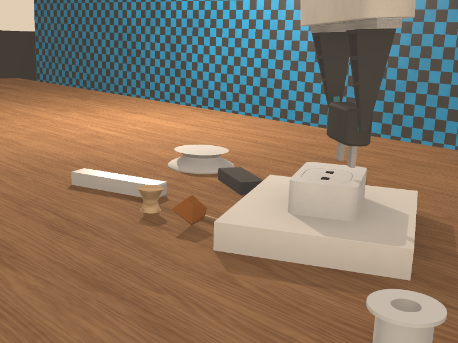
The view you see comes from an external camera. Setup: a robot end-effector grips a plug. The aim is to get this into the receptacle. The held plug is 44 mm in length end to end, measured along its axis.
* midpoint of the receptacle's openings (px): (327, 175)
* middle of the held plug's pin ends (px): (345, 163)
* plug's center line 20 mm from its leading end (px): (347, 137)
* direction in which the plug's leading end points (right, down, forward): [-0.04, 0.97, 0.23]
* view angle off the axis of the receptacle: 77 degrees
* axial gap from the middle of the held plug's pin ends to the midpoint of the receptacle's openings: 10.7 mm
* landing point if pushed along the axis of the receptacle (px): (344, 177)

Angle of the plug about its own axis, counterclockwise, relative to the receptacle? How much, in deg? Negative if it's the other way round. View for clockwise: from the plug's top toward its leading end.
30

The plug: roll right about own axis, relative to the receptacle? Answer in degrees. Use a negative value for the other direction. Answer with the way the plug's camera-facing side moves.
30

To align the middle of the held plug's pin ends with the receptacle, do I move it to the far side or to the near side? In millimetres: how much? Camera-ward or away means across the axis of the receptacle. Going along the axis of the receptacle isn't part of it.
Hard to tell from this view: somewhere between 2.0 mm to the near side and 13.0 mm to the far side. I'd look again from closer, or from another side.

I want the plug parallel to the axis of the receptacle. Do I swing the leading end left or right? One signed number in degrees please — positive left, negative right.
0

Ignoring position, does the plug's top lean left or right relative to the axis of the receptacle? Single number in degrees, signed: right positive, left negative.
0

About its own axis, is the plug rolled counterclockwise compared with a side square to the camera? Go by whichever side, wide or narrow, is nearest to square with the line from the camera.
yes
